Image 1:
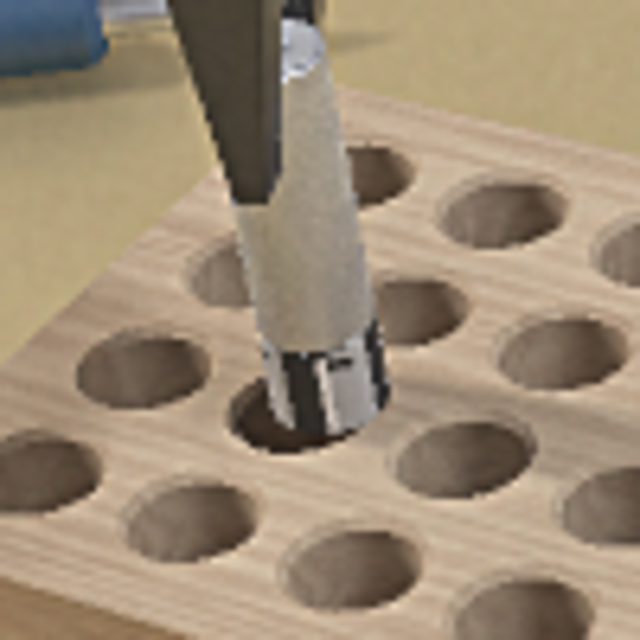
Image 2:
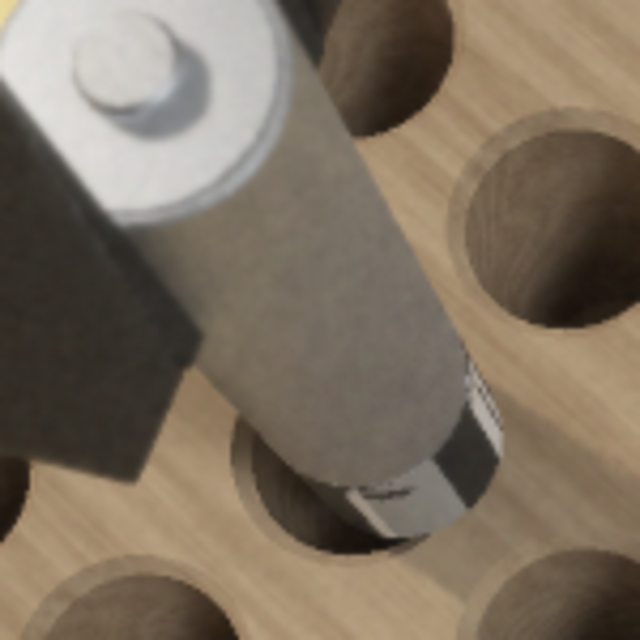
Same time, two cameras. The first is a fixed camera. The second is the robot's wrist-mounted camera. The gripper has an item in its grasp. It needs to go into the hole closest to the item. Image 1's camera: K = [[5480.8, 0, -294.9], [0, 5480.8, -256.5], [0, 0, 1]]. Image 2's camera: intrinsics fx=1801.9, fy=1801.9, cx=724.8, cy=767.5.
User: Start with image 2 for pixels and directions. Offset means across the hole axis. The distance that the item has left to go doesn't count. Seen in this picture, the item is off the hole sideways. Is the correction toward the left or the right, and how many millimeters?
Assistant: Toward the left, 4 mm

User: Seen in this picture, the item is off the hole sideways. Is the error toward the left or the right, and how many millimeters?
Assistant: Toward the right, 4 mm
